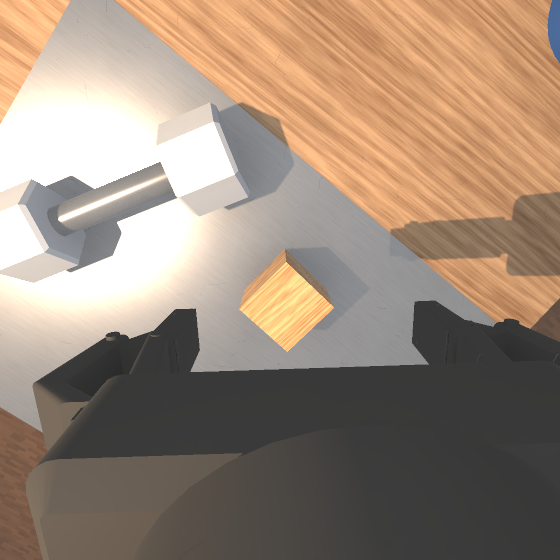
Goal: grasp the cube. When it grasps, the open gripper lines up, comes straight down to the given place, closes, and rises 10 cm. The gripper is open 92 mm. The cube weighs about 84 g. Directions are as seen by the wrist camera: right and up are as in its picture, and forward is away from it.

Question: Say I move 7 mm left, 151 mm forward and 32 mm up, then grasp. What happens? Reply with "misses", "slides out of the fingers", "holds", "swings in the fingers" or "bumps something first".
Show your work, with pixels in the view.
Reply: Open fingertips: (228, 267) and (340, 263)
Their height above the table: 26 mm
Way in: clear.
The fingers overlap it by 26 mm from their tips.
They meet a corner or a slope.
That's too steep for friction to hold.
Answer: slides out of the fingers

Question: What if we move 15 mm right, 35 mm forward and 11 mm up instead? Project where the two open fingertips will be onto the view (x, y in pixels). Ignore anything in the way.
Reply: (240, 298) and (418, 292)

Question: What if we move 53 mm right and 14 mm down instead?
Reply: (321, 362) and (536, 355)

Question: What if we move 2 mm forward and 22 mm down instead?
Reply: (199, 380) and (411, 373)

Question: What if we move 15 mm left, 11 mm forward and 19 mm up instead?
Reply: (170, 285) and (371, 278)
